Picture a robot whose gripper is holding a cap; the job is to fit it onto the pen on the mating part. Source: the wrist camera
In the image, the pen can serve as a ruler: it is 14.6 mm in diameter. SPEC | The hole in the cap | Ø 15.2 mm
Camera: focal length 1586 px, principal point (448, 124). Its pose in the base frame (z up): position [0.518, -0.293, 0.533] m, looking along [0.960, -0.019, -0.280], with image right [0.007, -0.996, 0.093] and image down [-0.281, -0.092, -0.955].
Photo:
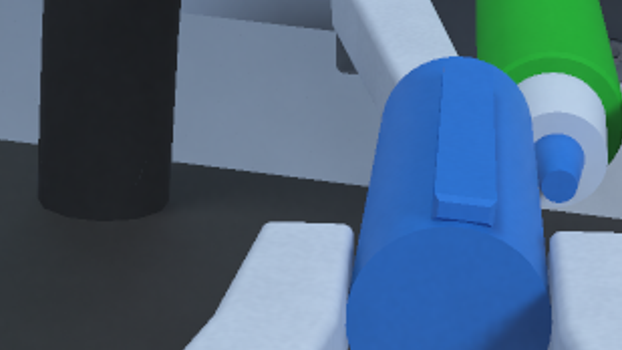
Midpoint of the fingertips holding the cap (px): (450, 278)

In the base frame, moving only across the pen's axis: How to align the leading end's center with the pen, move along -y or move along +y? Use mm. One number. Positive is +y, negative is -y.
-13.2

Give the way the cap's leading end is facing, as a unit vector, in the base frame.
[1.00, -0.01, 0.03]

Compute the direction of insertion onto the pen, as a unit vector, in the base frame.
[1.00, 0.00, 0.09]
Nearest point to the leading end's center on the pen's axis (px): (559, 188)
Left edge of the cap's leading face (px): (381, 132)

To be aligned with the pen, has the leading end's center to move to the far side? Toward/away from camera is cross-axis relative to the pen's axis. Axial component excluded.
Yes

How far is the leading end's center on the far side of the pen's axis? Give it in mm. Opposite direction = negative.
-8.6

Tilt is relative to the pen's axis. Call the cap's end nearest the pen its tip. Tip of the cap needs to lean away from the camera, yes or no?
No

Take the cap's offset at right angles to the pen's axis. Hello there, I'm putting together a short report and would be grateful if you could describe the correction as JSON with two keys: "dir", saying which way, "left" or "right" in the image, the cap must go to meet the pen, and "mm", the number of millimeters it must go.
{"dir": "right", "mm": 12.0}

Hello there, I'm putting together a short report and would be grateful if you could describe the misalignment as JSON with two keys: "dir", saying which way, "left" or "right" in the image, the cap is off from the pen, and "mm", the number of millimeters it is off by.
{"dir": "left", "mm": 12.0}
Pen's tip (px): (559, 186)
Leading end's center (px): (456, 128)
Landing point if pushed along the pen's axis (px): (456, 126)

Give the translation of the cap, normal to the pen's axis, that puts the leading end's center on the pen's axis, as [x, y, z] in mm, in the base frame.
[0.6, -13.2, -6.6]
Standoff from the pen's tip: 0.7 mm
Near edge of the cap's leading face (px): (452, 55)
